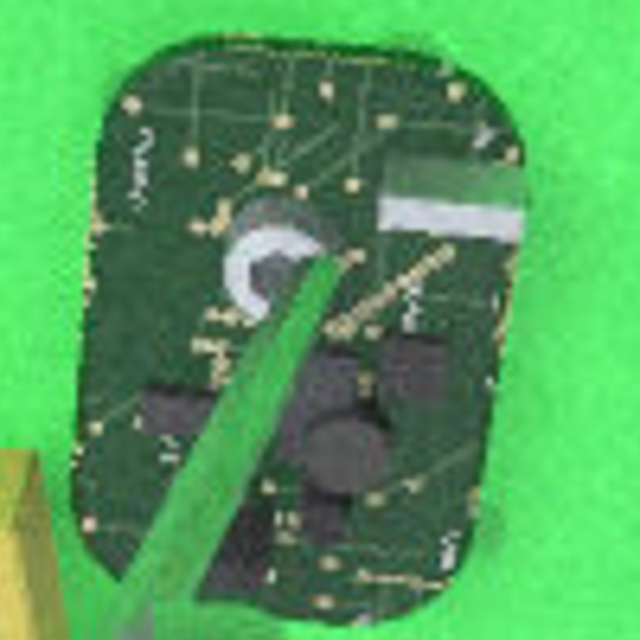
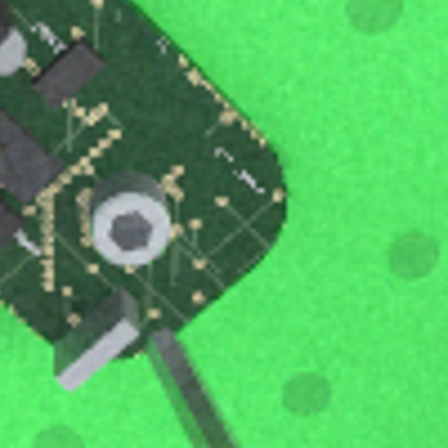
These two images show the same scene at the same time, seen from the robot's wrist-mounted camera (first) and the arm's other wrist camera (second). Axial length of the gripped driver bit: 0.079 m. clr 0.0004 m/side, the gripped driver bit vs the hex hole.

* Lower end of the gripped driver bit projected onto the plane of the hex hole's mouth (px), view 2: (155, 291)
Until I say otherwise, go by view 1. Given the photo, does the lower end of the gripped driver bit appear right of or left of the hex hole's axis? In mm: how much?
Right, 2.8 mm
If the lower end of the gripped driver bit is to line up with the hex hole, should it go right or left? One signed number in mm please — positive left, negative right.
2.8
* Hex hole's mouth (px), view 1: (278, 278)
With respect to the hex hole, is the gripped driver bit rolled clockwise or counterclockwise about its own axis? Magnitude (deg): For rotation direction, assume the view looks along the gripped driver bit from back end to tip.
Can't tell exactly from this view: probably between 19° clockwise and 9° counterclockwise. A closer look or another angle would help.
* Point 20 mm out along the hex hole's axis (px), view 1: (258, 415)
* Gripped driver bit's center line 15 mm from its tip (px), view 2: (199, 414)
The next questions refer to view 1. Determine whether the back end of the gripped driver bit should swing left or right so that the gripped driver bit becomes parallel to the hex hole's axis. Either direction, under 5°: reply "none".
Right
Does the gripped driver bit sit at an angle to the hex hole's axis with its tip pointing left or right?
Right
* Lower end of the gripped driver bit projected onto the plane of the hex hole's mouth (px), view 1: (326, 202)
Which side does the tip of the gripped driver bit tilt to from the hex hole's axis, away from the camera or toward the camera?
Away
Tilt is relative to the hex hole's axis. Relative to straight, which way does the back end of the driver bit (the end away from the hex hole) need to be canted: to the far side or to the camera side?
Far side
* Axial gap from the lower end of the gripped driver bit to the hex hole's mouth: 11.5 mm
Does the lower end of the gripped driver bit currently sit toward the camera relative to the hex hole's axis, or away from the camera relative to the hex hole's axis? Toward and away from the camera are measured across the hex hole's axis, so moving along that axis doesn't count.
Toward
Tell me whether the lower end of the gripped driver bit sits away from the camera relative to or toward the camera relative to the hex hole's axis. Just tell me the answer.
Toward
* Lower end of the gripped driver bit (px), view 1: (317, 275)
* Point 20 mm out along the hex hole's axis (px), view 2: (143, 325)
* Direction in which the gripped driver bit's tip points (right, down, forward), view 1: [0.30, -0.43, 0.85]
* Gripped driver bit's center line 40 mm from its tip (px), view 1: (182, 541)
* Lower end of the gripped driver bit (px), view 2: (163, 345)
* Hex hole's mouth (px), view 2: (130, 232)
